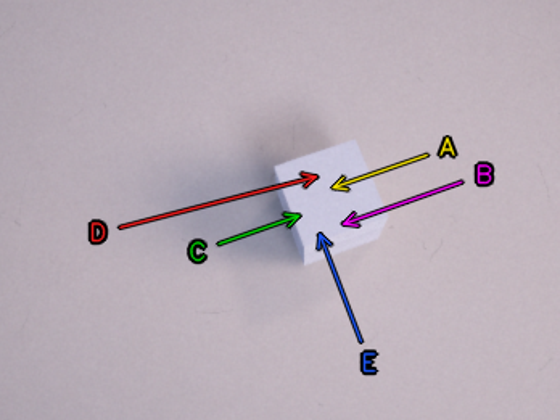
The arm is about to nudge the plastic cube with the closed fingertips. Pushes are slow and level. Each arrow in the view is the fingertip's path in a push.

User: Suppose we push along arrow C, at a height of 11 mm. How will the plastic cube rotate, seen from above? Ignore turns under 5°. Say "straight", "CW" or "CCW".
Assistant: straight
